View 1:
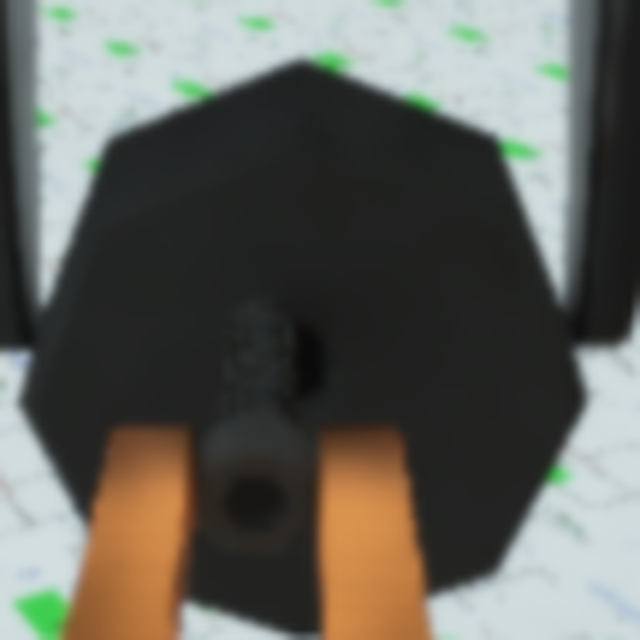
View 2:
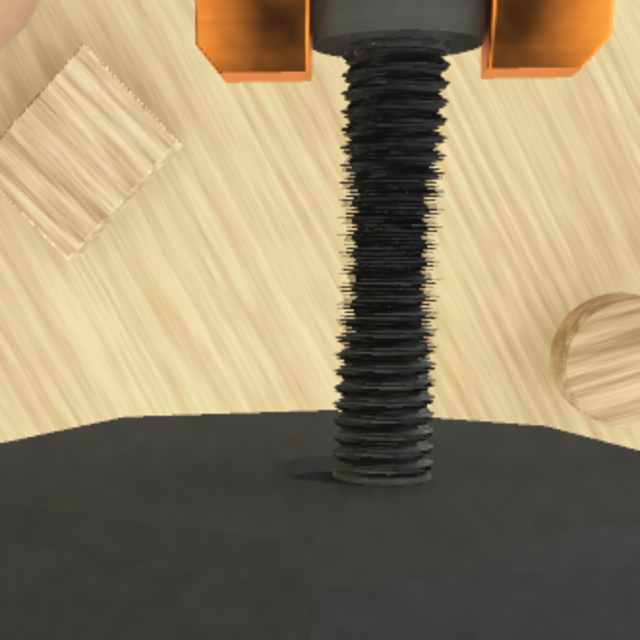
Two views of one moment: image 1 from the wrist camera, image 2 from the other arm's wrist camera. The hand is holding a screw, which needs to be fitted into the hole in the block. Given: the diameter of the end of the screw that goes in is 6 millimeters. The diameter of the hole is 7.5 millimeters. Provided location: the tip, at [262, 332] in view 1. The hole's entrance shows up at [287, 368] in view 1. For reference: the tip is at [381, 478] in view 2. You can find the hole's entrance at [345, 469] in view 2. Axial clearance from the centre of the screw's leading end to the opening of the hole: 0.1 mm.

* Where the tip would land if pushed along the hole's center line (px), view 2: [381, 480]
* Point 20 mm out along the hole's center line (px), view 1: [285, 483]
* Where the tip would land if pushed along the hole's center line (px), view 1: [262, 331]
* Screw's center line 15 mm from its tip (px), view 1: [259, 413]
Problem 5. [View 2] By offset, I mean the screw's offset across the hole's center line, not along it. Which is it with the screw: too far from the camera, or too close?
Too close to the camera, 3 mm.
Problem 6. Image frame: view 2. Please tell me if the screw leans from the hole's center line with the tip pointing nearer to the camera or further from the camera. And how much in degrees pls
0 degrees
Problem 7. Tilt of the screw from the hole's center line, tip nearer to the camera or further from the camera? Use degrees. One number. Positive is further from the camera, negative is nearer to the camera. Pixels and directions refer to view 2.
0
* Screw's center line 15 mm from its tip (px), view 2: [390, 216]
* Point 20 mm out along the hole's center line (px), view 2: [355, 133]
